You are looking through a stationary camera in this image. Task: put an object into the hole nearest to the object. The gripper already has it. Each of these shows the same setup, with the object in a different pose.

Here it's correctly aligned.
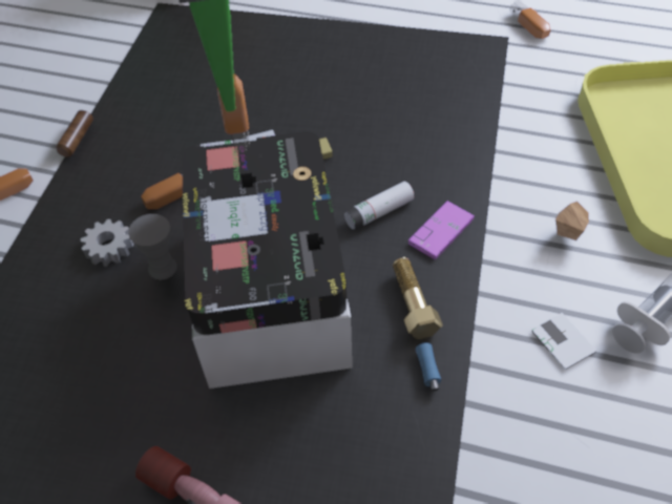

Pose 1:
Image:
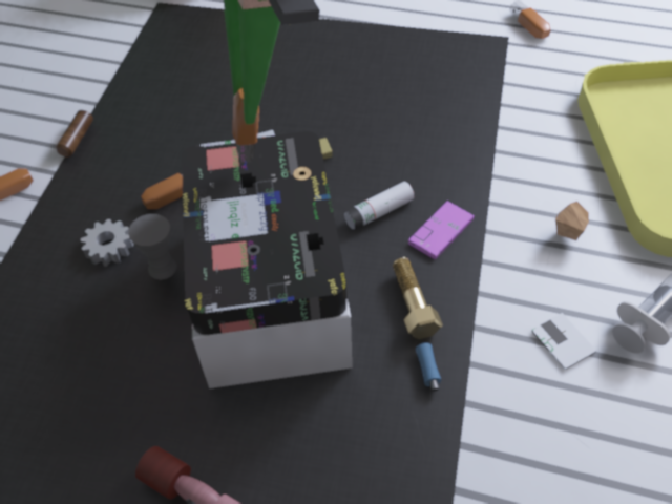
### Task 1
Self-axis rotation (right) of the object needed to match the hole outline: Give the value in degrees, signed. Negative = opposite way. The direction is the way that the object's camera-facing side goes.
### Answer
-8
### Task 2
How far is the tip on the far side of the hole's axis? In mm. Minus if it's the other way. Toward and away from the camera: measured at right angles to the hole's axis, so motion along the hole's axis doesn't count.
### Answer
9.0
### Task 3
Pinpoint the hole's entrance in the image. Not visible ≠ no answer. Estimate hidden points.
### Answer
[246, 180]
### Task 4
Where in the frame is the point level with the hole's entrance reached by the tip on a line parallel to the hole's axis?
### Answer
[246, 169]
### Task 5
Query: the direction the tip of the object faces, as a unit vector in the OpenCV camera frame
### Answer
[-0.13, 0.63, 0.77]

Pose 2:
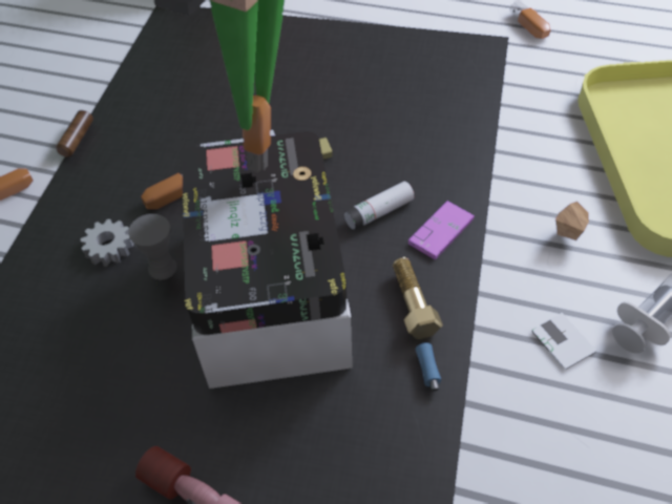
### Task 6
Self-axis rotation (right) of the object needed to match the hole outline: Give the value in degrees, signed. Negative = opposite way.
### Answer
31
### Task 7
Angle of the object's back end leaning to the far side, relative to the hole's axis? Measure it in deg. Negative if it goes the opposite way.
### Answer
2
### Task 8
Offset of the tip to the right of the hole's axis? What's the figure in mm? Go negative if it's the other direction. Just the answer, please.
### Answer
7.8
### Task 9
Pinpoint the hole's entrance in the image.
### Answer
[246, 180]
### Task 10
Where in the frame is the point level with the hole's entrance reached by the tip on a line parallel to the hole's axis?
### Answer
[259, 178]
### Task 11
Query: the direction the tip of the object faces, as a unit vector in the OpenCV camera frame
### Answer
[-0.06, 0.66, 0.75]

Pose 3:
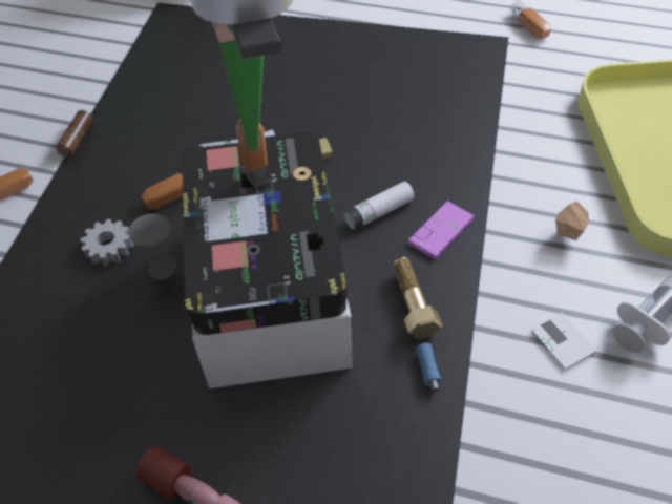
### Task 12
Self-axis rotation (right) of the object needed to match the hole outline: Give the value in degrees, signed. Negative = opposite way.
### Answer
-22
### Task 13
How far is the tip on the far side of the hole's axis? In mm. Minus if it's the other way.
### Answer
-1.5
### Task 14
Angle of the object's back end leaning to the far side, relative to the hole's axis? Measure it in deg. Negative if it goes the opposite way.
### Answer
0
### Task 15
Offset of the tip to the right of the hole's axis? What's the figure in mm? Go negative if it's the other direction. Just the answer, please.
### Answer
5.4
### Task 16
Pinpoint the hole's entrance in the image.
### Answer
[246, 180]
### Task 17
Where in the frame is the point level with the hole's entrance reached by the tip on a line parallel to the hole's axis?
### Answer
[255, 180]
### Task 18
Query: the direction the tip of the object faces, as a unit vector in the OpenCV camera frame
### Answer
[0.00, 0.63, 0.78]

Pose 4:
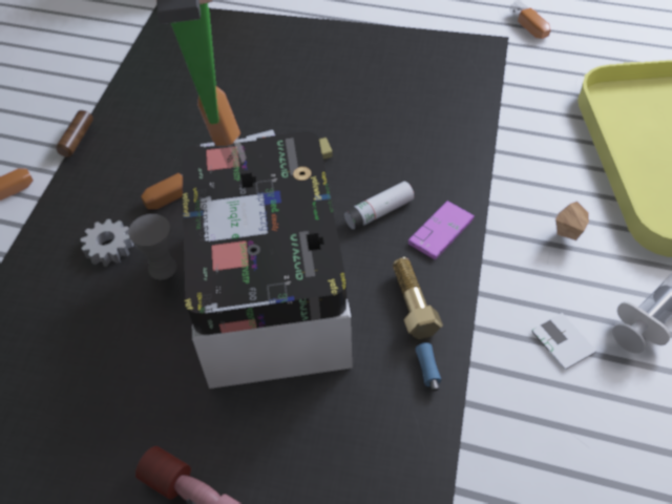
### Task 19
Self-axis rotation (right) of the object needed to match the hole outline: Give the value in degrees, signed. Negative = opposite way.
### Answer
27
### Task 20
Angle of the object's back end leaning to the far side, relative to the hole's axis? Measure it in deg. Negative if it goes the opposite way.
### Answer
15
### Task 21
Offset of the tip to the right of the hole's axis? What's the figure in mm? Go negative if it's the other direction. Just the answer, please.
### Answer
-3.8
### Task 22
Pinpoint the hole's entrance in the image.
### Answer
[246, 180]
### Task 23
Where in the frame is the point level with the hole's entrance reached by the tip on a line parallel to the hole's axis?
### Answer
[240, 181]
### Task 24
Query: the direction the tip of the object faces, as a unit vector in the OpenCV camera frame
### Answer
[0.26, 0.75, 0.60]
